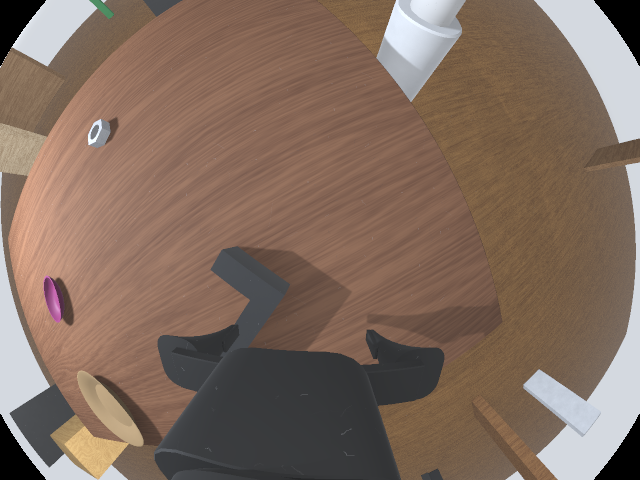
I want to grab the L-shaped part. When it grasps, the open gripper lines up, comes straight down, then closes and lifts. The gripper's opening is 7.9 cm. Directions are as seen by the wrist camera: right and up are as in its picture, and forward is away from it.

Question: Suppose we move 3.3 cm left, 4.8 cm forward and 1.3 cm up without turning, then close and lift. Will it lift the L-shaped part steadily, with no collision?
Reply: Yes.
